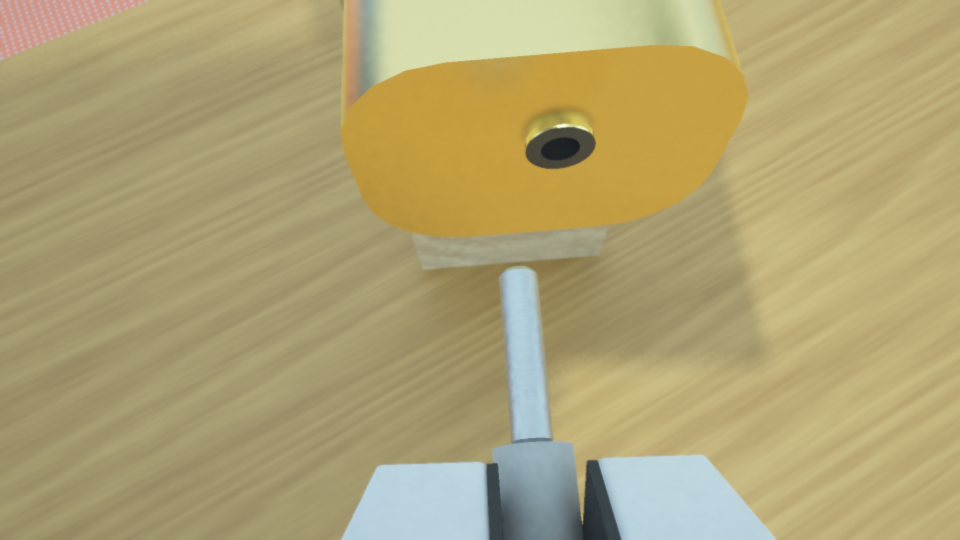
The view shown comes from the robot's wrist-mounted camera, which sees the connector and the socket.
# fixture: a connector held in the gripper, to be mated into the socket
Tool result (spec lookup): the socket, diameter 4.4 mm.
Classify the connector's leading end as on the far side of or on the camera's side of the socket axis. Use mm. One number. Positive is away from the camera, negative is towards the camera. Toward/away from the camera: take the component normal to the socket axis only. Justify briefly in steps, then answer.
Tip at (517, 271), socket at (560, 148)
Gap along the axis ≈ 13.4 mm
Pushed straight in, it lands at (506, 164)
Its miss has a component of 7.6 px away from the camera
Scale that way ≈ 5.04 px/mm
Offset = 7.6 / 5.04 = 1.5 mm
Final answer: 1.5
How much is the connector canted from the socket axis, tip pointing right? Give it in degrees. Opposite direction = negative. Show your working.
Tip at (517, 271)
20 mm back along its center line: (534, 470)
If it were straight, that would be at (538, 469)
The difference has a component of 4.2 px left
At about 10.88 px/mm, that's 4.2 / 10.88 = 0.4 mm
Its back end leans asin(0.4 / 20) = 1° that way, so its tip points right
Final answer: 1
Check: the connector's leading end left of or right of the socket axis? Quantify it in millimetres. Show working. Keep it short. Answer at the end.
Tip at (517, 271), socket at (560, 148)
Gap along the axis ≈ 13.4 mm
Pushed straight in, it lands at (506, 164)
Its miss has a component of 55.7 px left
Scale that way ≈ 8.92 px/mm
Offset = 55.7 / 8.92 = 6.2 mm
Final answer: Left, 6.2 mm
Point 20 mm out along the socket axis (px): (586, 318)
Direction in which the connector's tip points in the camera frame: [-0.05, -0.91, 0.41]
